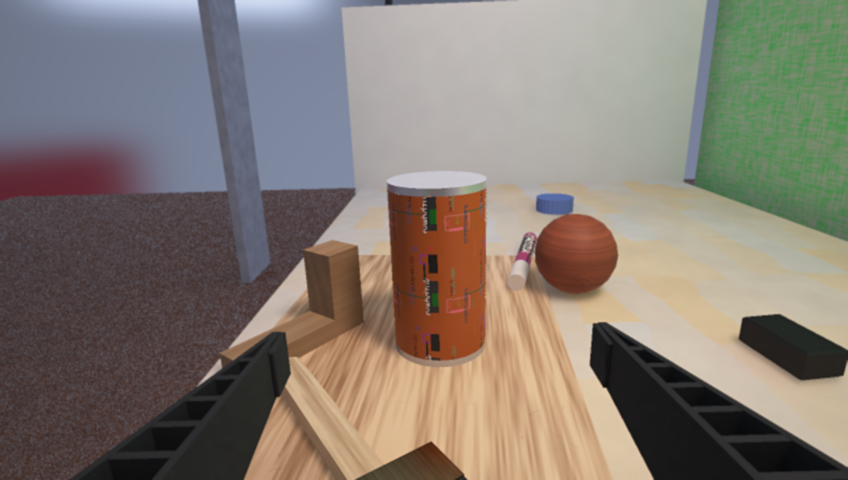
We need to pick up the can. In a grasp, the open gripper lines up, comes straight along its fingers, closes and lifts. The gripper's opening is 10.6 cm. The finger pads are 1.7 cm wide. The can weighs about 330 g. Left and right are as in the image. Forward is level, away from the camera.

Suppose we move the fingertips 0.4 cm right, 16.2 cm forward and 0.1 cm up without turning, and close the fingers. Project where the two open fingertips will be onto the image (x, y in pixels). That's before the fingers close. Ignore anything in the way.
(359, 226) and (515, 221)

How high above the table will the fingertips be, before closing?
9.2 cm

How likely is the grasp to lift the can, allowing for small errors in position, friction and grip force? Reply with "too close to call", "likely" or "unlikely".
likely

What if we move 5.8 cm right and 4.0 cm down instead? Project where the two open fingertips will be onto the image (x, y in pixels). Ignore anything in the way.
(453, 442) and (737, 434)

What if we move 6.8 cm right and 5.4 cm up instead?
(483, 196) and (819, 185)

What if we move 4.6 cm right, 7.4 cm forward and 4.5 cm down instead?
(424, 353) and (625, 347)

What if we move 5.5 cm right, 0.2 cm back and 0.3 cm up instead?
(444, 343) and (754, 334)

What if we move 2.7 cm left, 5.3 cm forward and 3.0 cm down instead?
(269, 351) and (491, 345)

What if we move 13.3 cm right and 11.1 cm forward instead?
(572, 245) and (758, 239)

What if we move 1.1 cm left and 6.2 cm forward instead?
(301, 285) and (523, 279)
